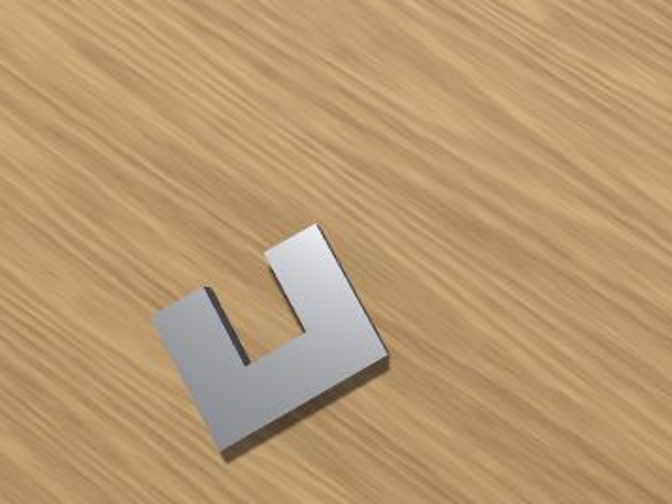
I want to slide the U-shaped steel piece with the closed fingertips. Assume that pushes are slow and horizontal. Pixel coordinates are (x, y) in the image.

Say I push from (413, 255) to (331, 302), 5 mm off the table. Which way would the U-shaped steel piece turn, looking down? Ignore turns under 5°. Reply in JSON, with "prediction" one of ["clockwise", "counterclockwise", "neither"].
{"prediction": "neither"}
